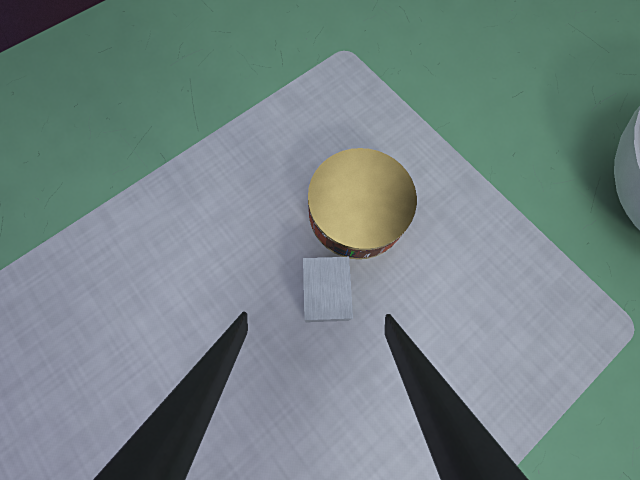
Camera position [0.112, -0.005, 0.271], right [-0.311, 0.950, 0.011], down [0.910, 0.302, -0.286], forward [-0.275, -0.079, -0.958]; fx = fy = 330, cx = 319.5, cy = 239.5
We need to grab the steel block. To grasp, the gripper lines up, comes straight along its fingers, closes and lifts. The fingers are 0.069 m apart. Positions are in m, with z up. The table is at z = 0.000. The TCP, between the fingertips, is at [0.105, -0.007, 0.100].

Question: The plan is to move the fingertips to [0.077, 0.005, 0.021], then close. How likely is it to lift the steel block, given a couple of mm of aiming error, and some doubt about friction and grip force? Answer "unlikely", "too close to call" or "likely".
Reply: likely
